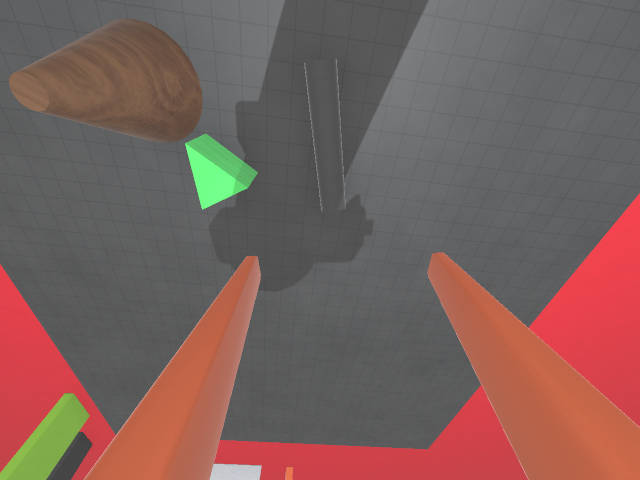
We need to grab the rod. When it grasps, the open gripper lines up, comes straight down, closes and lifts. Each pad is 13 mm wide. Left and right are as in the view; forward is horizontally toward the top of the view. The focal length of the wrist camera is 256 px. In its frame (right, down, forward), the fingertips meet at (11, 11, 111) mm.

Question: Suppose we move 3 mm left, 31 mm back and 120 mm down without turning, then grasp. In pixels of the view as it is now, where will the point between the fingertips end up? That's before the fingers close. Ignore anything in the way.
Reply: (327, 210)

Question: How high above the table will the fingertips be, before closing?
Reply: 11 mm

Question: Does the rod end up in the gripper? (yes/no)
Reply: yes
